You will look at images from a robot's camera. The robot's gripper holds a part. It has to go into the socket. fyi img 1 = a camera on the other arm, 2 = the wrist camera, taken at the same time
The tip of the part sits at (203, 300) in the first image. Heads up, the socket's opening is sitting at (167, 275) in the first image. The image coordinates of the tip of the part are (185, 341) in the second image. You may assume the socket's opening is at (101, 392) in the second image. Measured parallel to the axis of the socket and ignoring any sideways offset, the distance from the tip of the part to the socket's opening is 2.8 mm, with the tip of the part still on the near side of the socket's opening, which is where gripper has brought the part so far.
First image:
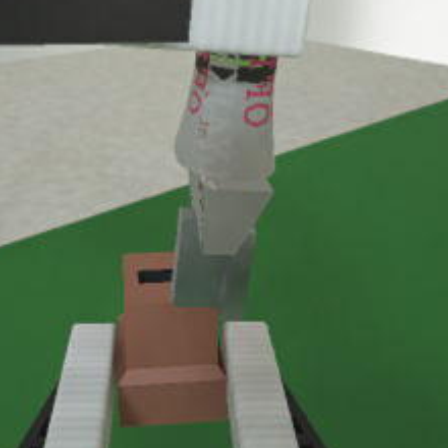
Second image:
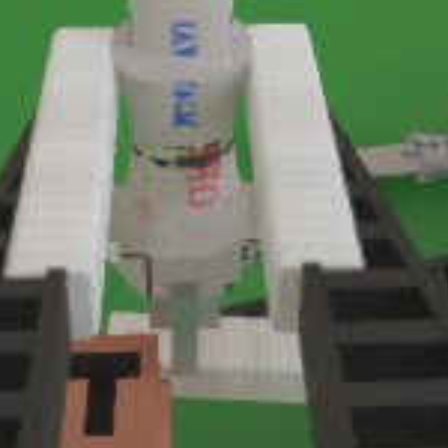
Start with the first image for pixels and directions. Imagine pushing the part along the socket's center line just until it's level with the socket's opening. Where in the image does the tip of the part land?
(203, 316)
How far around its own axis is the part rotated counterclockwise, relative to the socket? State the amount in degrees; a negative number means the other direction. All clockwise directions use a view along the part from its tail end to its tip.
0
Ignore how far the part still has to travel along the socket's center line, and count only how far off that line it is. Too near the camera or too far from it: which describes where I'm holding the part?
Too near the camera.
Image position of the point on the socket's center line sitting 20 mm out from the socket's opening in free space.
(166, 164)
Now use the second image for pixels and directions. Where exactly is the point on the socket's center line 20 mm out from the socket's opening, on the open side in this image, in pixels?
(91, 296)
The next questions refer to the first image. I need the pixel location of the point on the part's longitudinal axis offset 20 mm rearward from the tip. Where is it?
(220, 176)
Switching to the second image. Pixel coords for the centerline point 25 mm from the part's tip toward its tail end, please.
(183, 199)
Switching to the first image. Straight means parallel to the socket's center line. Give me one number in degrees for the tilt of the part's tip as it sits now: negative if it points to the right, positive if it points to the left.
+6°
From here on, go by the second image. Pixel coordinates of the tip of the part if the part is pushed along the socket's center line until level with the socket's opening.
(185, 353)
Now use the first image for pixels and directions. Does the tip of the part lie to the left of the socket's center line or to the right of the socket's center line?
right
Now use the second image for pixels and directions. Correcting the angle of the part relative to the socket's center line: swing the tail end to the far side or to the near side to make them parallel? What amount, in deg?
6° to the near side
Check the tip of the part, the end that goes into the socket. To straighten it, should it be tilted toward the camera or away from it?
Away from it
